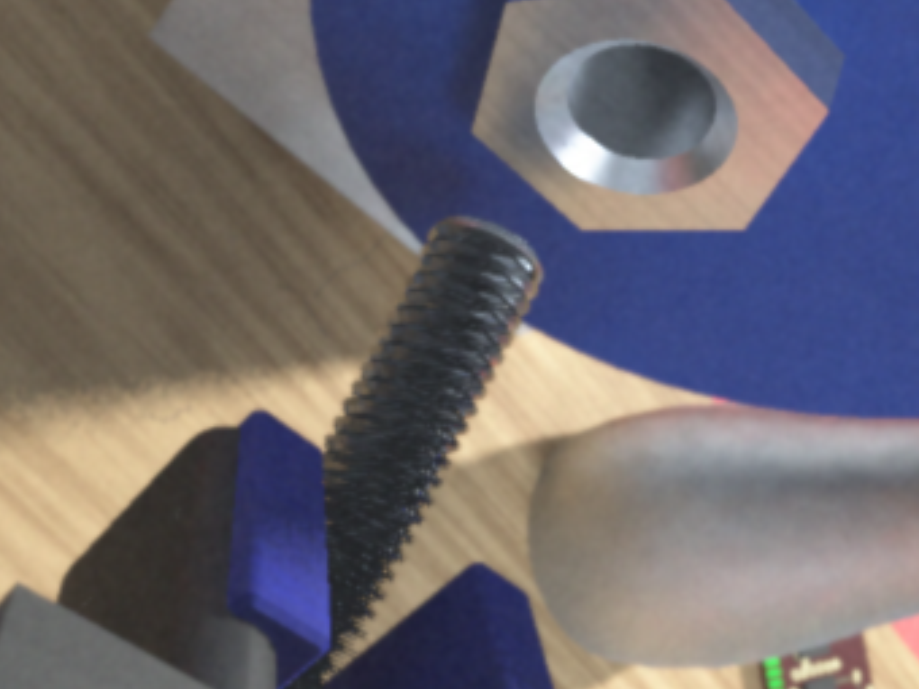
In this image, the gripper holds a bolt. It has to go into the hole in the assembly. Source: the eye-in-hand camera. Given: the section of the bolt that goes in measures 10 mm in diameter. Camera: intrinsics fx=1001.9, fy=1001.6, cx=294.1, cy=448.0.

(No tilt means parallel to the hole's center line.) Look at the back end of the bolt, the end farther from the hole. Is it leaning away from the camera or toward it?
Away
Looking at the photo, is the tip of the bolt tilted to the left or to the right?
To the right.
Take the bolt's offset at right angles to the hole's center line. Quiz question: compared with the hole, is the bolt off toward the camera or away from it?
Away from it
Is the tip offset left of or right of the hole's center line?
Left
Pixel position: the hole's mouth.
(632, 122)
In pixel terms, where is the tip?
(489, 250)
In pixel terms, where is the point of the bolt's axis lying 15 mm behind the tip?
(408, 409)
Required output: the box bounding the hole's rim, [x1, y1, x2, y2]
[559, 62, 709, 176]
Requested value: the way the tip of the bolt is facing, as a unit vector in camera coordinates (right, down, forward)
[0.46, -0.87, 0.20]
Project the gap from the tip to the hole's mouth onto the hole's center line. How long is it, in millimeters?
7 mm
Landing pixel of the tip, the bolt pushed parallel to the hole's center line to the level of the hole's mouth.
(515, 191)
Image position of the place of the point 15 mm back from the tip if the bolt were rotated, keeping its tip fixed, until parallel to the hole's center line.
(422, 401)
